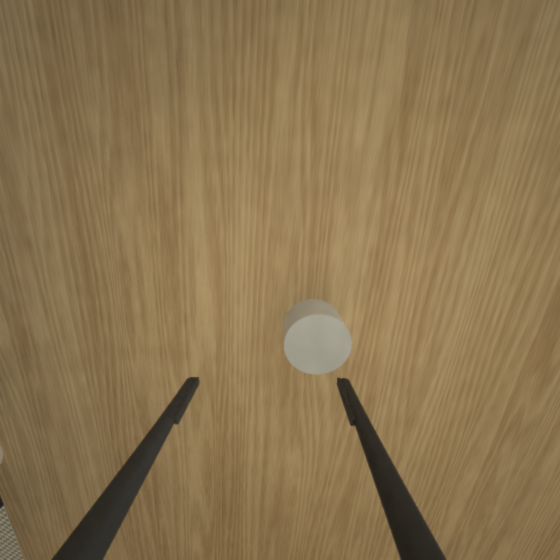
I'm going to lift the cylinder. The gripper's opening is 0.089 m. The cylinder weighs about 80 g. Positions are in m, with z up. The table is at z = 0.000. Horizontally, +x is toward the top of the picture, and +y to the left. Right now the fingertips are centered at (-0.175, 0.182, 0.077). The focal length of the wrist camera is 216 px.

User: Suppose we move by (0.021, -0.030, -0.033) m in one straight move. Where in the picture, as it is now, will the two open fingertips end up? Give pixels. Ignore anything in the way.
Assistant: (251, 327) and (368, 328)

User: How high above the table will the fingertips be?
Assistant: 0.045 m

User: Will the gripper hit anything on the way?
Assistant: No
